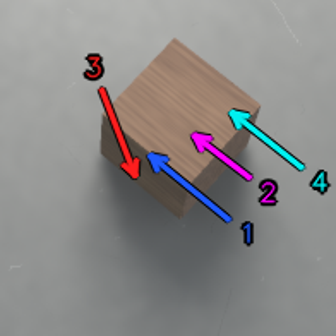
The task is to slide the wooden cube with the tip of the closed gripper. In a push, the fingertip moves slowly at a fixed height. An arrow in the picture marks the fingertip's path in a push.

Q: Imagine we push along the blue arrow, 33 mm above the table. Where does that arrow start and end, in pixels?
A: From (228, 219) to (151, 156)

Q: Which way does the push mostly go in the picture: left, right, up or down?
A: left

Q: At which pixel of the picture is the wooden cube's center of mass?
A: (177, 130)

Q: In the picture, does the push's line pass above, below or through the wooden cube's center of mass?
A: Below it

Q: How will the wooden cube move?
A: It slides, and turns clockwise by about 40° (seen from above).
